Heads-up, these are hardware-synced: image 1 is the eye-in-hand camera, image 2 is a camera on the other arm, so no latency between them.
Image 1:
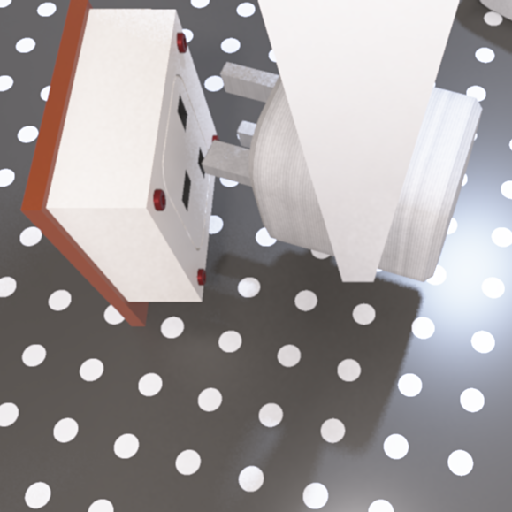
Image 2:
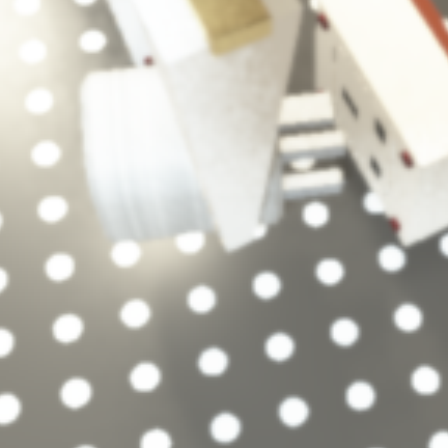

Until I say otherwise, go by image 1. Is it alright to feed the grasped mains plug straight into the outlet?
No. Tilt the grasped mains plug's rear end 14° up in the image and 11° away from the camera, pivoting on its tip. Move the grasped mains plug 8.8 mm down in the image and 5.4 mm away from the camera. Then guide it straight in.
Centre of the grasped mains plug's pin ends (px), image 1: (219, 133)
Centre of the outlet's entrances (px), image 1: (189, 167)
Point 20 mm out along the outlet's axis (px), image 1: (261, 167)
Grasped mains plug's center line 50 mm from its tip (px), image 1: (400, 183)
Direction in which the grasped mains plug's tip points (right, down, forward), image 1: [-0.95, -0.29, 0.12]
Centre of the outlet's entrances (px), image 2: (362, 123)
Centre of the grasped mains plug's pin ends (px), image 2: (337, 131)
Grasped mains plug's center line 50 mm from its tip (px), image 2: (152, 154)
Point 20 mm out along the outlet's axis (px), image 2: (298, 151)
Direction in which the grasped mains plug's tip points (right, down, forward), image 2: [0.98, -0.12, 0.15]
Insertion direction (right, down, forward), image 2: [0.88, -0.39, 0.29]
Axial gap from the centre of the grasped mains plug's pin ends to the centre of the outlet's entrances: 10.0 mm
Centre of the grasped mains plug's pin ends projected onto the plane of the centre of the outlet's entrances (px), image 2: (370, 117)
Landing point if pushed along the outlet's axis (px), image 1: (181, 133)
